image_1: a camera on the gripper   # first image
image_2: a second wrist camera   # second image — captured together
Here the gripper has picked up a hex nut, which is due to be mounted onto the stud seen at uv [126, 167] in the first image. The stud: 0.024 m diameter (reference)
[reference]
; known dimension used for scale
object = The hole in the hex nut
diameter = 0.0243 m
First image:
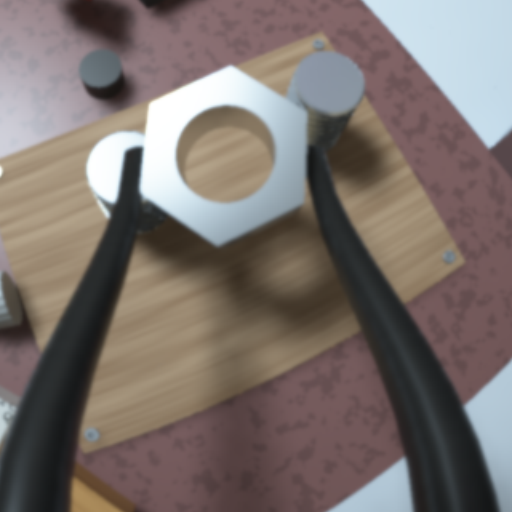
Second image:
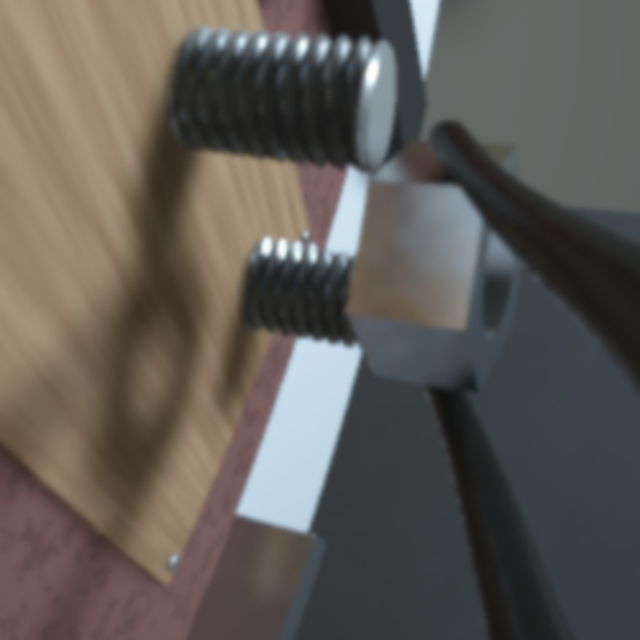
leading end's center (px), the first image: [228, 169]
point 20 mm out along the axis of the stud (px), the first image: [117, 140]
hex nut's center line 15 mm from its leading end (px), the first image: [226, 157]
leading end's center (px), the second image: [393, 256]
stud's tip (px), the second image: [382, 107]
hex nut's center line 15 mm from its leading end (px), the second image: [471, 265]
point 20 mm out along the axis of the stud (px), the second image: [496, 118]
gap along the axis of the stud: 3.6 mm
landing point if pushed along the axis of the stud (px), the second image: [375, 253]
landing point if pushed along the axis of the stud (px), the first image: [227, 173]
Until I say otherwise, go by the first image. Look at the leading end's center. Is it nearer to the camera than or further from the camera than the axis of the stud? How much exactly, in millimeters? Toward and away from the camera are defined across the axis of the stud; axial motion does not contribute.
nearer, 4.3 mm
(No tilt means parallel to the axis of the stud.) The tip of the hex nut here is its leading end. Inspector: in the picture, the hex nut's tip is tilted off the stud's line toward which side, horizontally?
Right
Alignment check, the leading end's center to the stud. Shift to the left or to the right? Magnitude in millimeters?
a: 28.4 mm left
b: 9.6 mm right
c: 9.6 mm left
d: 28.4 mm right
a
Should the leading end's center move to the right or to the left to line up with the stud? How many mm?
left, 28.4 mm
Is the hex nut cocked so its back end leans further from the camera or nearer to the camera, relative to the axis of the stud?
nearer
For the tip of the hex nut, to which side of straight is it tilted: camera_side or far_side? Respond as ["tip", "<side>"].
["tip", "far_side"]
